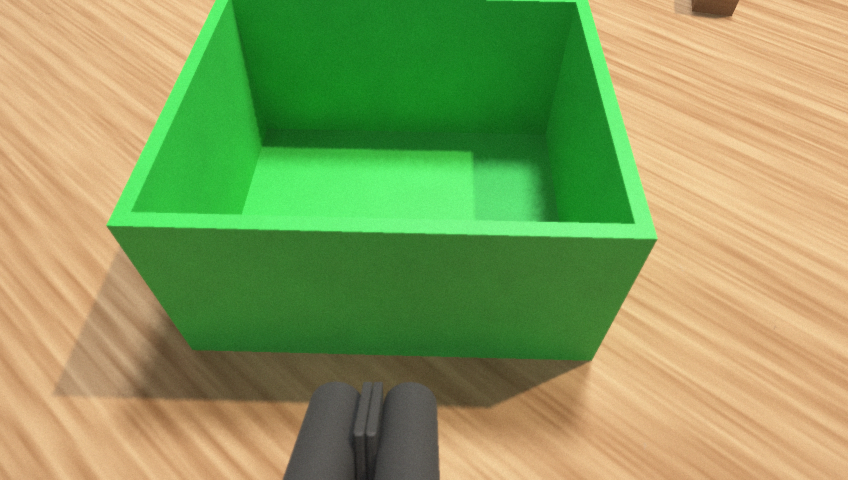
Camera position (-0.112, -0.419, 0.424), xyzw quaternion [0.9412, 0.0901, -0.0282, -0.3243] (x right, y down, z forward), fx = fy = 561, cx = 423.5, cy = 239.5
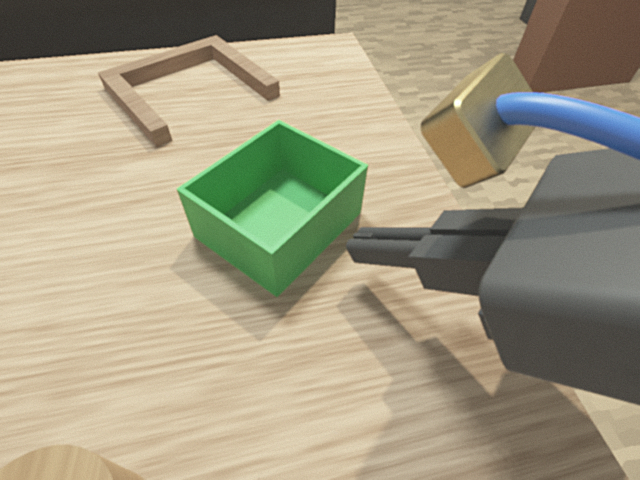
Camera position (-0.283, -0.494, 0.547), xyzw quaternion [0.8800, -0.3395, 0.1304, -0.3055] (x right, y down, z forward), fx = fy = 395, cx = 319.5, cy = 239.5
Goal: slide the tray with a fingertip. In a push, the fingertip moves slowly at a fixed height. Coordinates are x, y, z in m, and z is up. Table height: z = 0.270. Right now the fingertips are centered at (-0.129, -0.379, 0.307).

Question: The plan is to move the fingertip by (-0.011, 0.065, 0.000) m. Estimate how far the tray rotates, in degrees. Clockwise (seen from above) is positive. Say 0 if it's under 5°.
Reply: 0
